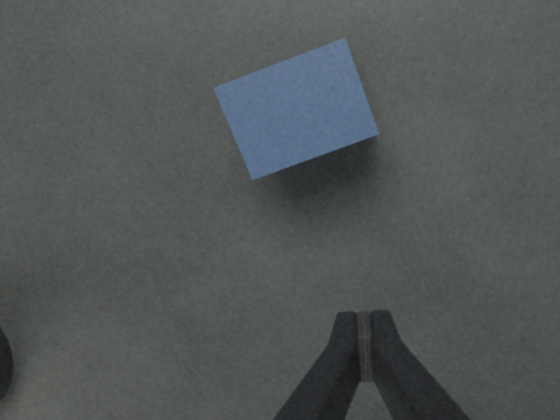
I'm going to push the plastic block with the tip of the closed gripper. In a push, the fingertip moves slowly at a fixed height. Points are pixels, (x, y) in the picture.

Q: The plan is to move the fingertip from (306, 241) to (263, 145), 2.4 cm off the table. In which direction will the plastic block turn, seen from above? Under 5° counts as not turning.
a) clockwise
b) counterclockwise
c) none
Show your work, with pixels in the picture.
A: In the picture, it goes mostly up.
The center of mass is at (302, 106).
The push's line passes left of the center of mass.
Pushing up, left of the center of mass, turns it clockwise.
Answer: a
